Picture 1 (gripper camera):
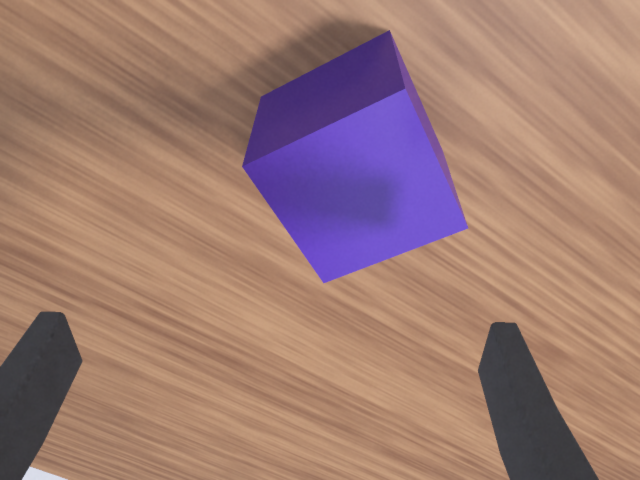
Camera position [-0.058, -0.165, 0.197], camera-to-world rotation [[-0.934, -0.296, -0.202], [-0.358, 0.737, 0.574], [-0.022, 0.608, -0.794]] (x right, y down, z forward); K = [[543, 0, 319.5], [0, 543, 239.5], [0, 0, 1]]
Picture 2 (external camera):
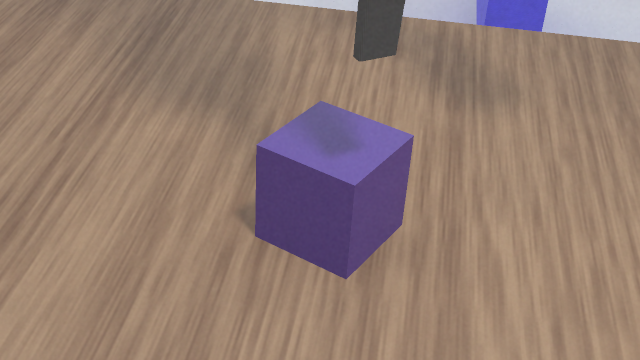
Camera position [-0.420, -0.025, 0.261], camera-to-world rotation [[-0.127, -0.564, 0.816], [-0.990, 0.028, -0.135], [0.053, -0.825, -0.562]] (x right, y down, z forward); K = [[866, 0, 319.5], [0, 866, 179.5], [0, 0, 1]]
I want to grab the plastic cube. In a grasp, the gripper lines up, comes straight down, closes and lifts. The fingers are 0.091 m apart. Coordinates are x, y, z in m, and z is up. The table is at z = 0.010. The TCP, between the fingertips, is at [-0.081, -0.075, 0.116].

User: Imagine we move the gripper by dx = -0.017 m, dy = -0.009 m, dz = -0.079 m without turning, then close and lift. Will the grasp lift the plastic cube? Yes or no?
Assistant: Yes
